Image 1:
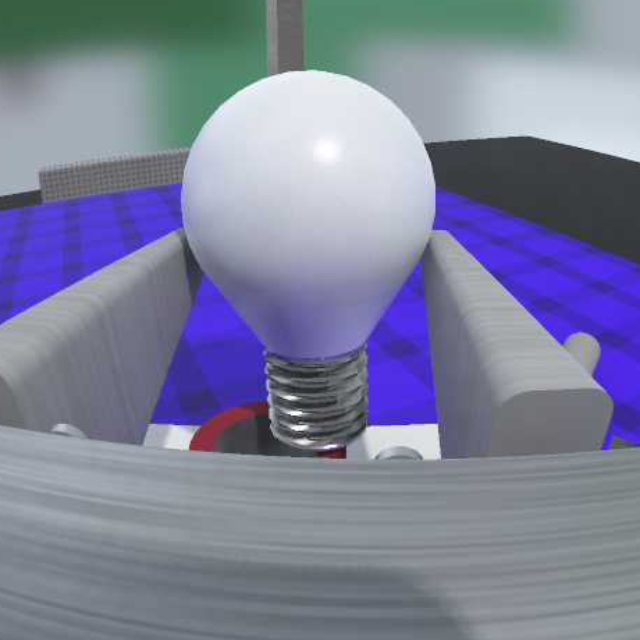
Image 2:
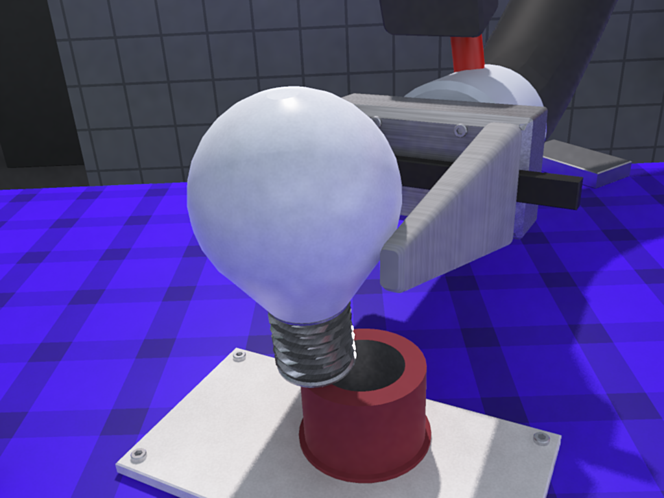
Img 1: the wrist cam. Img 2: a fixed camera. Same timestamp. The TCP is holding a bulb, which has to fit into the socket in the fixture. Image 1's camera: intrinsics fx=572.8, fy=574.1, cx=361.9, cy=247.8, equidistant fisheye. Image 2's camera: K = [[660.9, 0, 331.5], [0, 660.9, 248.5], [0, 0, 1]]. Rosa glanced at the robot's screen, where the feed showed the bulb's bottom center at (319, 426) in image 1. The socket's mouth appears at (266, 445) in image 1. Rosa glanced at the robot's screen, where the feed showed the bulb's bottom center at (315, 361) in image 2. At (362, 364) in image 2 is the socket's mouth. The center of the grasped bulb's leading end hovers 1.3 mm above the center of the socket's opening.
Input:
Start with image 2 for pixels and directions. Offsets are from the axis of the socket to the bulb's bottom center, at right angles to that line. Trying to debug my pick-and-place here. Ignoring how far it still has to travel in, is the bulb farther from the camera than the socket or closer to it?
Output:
Farther
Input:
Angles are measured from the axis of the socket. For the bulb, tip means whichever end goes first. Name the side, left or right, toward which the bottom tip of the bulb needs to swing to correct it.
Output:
left
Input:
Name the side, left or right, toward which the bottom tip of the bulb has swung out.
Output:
right
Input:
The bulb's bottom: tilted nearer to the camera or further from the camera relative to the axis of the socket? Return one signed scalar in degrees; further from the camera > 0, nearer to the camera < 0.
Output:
5
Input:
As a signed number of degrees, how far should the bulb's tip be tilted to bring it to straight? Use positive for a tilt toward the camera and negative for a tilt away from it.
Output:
+5°
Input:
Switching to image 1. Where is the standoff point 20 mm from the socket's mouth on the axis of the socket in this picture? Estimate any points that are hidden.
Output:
(259, 379)
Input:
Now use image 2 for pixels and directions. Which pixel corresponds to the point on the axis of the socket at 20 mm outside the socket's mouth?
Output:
(360, 310)
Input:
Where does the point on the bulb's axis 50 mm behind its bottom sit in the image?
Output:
(299, 226)
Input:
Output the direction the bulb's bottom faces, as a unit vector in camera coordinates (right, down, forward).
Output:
[0.08, 0.85, 0.53]
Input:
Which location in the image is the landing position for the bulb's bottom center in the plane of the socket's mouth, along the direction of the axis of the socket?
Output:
(316, 364)
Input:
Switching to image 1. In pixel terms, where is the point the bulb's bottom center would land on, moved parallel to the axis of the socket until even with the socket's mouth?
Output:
(319, 430)
